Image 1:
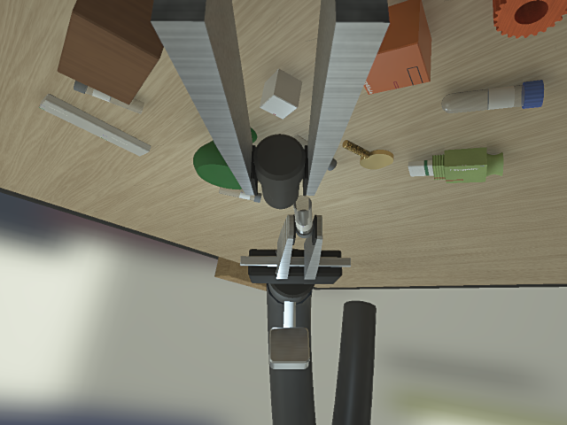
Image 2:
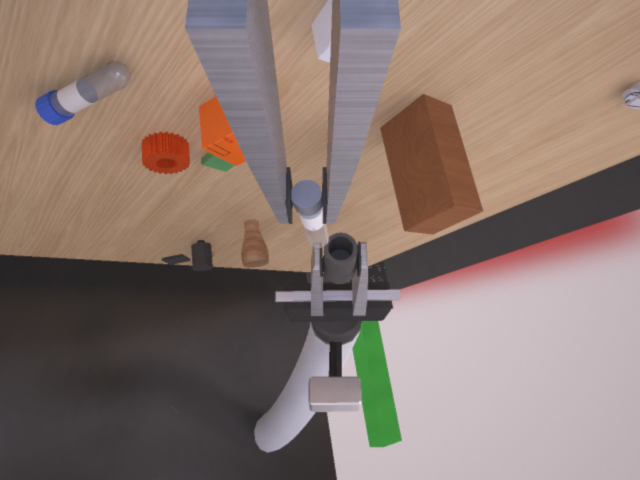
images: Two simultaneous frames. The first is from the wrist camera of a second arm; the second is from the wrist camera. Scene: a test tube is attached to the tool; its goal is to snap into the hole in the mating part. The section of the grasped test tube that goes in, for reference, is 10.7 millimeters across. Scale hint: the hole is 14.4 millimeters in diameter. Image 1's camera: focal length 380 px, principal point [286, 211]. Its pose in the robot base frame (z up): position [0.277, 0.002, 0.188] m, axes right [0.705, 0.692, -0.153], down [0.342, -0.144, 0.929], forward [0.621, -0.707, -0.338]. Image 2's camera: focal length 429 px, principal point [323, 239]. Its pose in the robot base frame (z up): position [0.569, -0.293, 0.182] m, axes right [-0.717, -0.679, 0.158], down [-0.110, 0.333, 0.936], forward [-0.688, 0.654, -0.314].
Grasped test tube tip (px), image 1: [302, 203]
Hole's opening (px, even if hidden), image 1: [280, 192]
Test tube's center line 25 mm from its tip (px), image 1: [303, 216]
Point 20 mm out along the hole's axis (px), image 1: [281, 205]
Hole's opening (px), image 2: [340, 248]
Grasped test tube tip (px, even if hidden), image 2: [318, 239]
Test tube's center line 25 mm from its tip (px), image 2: [313, 221]
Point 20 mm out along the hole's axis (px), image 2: [341, 236]
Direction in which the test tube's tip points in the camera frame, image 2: [0.08, 0.34, 0.94]
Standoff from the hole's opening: 15.9 mm
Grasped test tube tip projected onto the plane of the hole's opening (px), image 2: [319, 248]
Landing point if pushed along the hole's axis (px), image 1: [303, 192]
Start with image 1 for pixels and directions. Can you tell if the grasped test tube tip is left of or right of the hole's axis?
Right
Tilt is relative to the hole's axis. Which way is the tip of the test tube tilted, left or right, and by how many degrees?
Left, 4 degrees
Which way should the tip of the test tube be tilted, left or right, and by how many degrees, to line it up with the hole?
Right, 4 degrees
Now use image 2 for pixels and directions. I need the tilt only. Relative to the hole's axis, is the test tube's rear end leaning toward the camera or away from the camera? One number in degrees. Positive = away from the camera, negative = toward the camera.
0
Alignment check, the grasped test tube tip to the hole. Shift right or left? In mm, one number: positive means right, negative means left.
+12.0
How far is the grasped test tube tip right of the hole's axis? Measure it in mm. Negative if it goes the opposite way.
-12.0
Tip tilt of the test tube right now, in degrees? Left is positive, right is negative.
-4°
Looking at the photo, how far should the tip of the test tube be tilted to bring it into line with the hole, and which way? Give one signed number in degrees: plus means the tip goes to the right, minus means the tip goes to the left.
-4°
